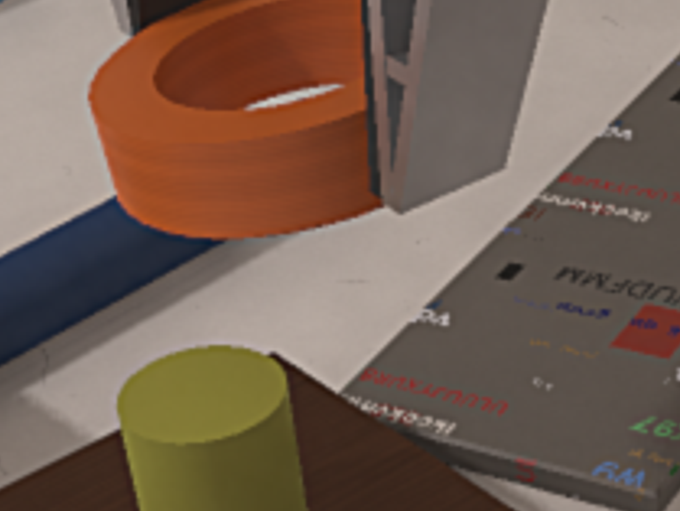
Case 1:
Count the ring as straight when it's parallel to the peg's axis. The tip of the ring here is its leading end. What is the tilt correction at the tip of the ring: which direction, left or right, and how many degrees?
Left, 5°
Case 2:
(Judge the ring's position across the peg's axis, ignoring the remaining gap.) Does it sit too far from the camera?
Yes.
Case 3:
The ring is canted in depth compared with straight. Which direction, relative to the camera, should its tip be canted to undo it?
Away from the camera
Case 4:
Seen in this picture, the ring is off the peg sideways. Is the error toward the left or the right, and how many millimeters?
Toward the right, 16 mm
